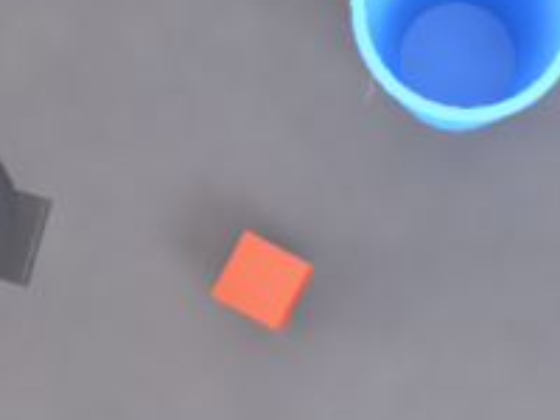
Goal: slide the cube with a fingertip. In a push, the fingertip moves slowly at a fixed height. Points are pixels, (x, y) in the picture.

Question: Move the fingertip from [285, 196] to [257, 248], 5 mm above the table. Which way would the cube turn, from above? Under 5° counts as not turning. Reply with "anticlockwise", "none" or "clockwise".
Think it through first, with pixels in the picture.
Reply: In the picture, it goes mostly down.
The center of mass is at [263, 281].
The push's line passes left of the center of mass.
Pushing down, left of the center of mass, turns it counterclockwise.
Answer: anticlockwise
